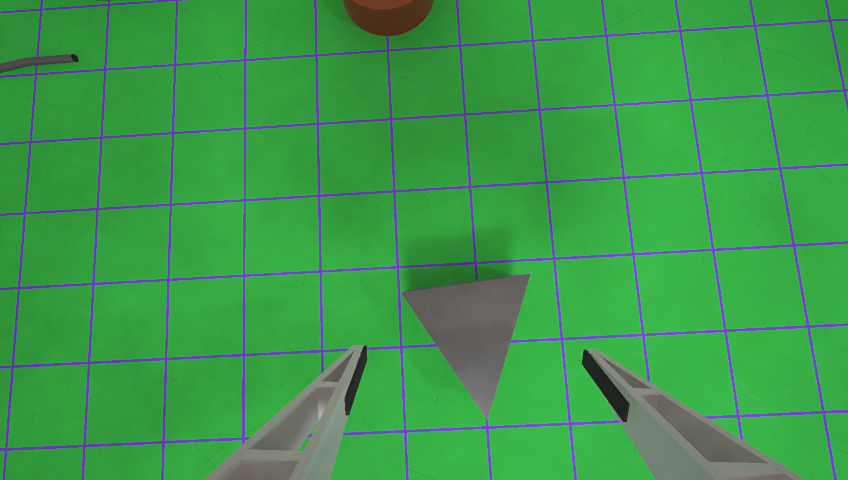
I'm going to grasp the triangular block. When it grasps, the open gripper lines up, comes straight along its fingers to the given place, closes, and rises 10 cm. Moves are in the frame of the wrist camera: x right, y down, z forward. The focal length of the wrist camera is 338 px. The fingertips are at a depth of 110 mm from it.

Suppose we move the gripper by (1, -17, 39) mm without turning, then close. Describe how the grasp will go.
It's held firmly, and lifts cleanly.

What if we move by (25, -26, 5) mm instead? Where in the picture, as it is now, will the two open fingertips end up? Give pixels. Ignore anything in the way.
(441, 272) and (648, 275)

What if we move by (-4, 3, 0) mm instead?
(356, 360) and (571, 364)

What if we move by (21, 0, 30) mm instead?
(430, 328) and (599, 331)

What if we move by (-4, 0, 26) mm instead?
(369, 331) and (542, 334)

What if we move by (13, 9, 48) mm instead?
(412, 337) and (562, 340)

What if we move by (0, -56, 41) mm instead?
(382, 197) and (539, 198)
